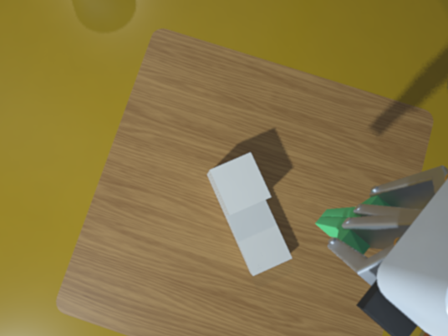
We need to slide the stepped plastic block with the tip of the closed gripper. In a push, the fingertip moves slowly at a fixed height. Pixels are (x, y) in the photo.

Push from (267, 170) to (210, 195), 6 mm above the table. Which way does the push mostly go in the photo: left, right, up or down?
left

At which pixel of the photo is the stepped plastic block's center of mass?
(244, 202)

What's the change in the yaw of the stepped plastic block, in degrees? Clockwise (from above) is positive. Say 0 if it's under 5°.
-50
